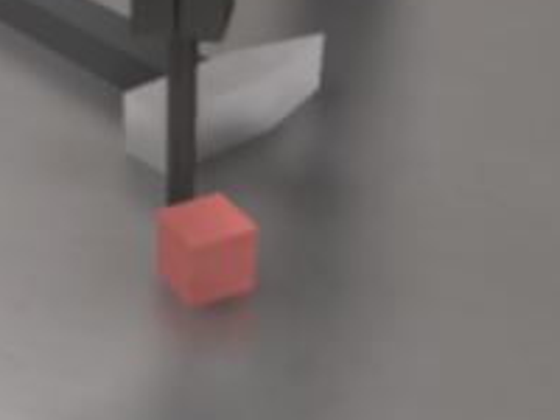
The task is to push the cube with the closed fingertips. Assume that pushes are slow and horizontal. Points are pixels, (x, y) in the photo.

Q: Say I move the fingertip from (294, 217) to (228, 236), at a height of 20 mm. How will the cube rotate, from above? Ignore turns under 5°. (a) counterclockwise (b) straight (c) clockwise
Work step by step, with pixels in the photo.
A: In the photo, it goes mostly left.
The center of mass is at (205, 249). Projected to the push's height, it's at (206, 230).
The push's line passes below the center of mass.
Pushing left, below the center of mass, turns it clockwise.
Answer: c
